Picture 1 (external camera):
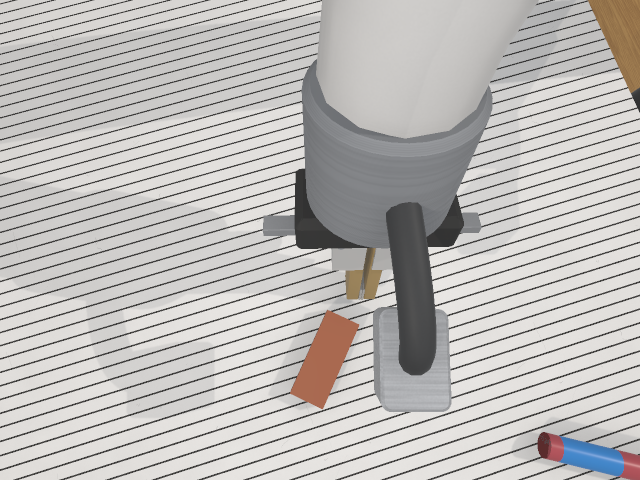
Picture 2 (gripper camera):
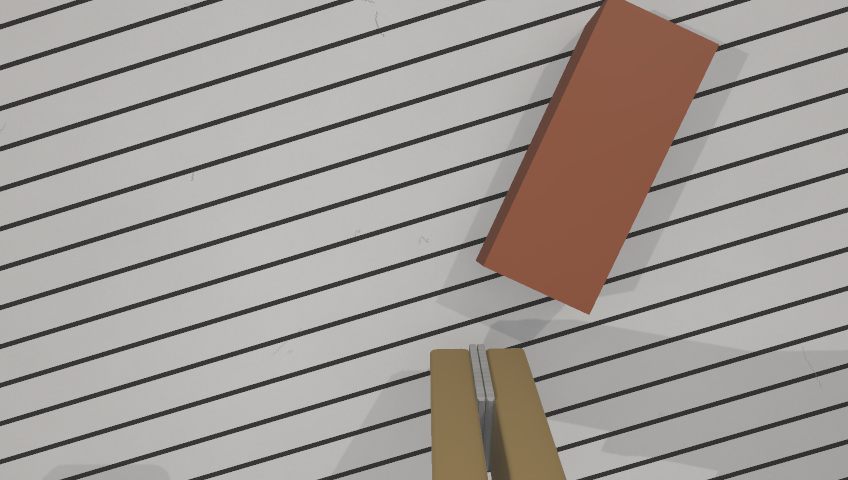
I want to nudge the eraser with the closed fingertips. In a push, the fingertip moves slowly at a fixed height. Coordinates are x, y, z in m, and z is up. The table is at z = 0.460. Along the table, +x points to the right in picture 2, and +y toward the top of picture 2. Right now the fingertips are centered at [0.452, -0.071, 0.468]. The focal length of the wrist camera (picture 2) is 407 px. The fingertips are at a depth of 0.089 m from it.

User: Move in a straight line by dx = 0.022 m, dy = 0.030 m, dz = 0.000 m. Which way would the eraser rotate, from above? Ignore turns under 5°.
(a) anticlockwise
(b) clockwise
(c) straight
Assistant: a

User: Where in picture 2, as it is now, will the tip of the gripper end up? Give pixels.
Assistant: [578, 243]

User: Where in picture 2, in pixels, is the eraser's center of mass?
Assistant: [587, 161]

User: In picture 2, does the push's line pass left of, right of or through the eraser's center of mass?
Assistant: Right of it
